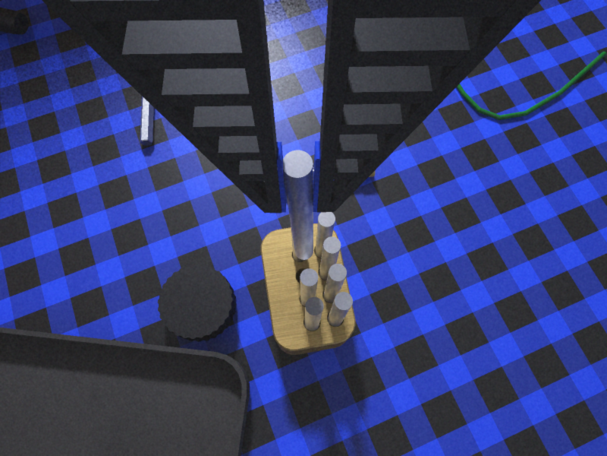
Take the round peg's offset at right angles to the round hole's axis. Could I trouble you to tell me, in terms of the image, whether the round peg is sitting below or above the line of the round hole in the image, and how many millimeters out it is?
Below, 4 mm
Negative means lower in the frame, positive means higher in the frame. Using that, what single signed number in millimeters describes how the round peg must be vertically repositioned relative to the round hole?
+4 mm
